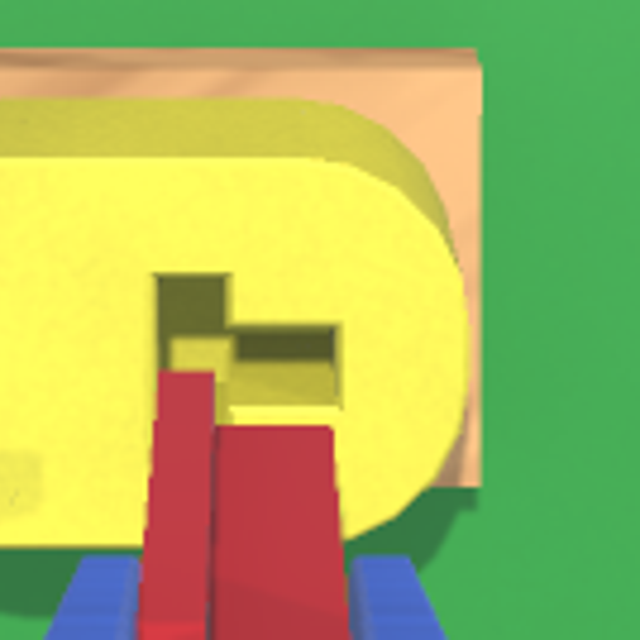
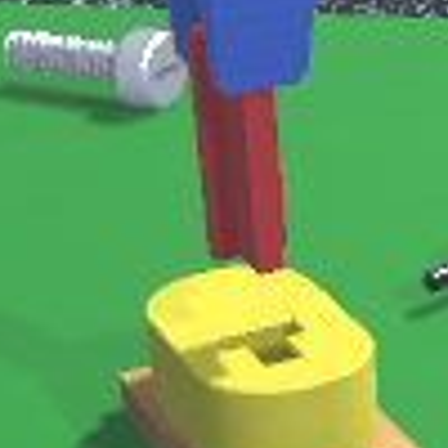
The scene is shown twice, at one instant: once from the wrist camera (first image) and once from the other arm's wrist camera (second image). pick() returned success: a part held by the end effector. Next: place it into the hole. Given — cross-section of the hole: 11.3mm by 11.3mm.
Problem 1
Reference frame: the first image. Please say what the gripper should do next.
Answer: It's lined up and straight, so push it straight in.
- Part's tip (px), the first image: [245, 455]
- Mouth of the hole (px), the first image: [245, 369]
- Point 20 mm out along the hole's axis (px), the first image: [245, 508]
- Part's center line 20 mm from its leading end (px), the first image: [245, 621]
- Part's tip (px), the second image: [257, 259]
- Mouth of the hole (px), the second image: [267, 343]
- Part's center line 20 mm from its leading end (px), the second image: [243, 112]
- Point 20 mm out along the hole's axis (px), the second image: [254, 203]
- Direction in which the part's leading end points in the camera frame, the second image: [0.08, 0.84, 0.53]
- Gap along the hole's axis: 12.4 mm
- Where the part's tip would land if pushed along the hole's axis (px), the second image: [265, 344]
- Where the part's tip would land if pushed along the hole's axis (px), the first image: [245, 373]

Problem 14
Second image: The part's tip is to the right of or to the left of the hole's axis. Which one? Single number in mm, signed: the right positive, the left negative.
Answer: -0.3
